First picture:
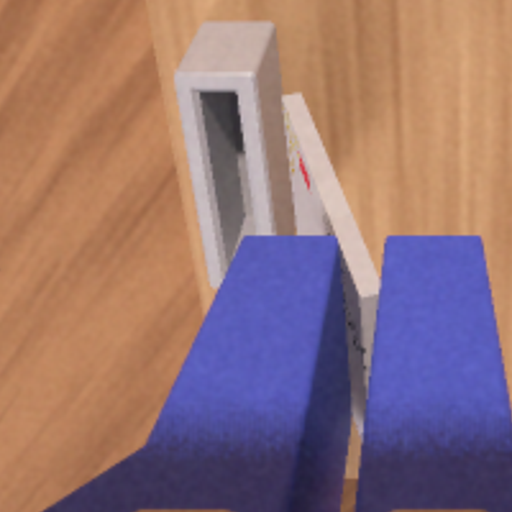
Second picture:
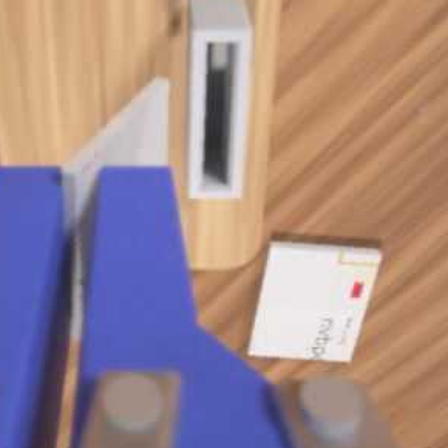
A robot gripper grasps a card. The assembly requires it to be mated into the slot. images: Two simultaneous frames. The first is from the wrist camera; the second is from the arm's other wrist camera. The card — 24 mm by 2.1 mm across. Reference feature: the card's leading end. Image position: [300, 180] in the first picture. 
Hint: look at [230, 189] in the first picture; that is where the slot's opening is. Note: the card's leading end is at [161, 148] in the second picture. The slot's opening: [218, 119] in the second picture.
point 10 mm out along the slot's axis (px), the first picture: [213, 239]
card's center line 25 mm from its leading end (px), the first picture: [357, 333]
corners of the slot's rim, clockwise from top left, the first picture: [197, 93], [235, 93], [260, 275], [226, 275]
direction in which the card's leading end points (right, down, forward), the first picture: [-0.34, -0.57, 0.75]
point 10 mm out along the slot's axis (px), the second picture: [223, 152]
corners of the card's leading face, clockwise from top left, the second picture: [156, 76], [169, 78], [166, 215], [154, 212]
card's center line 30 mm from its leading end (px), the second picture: [79, 251]
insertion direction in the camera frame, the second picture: [0.00, -0.47, 0.88]
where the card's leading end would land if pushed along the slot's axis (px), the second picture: [161, 138]
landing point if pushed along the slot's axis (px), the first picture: [303, 165]
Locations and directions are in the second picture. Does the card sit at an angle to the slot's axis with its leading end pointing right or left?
right
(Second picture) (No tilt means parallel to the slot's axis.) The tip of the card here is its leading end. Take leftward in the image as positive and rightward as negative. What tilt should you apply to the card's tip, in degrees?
19°
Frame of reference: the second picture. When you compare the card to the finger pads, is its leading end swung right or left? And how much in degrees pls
right, 20 deg
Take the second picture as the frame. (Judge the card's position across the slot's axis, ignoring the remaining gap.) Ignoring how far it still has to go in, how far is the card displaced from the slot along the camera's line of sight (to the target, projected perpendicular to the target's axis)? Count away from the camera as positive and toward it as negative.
+3 mm
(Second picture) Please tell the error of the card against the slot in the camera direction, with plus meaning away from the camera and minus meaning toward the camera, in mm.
+3 mm
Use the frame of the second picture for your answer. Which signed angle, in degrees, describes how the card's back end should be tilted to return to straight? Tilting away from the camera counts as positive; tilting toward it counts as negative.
+7°
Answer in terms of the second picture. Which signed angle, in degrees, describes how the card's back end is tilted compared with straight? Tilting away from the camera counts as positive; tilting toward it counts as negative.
-7°
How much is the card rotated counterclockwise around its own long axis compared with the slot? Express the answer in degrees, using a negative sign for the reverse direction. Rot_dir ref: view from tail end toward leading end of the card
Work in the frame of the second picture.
0
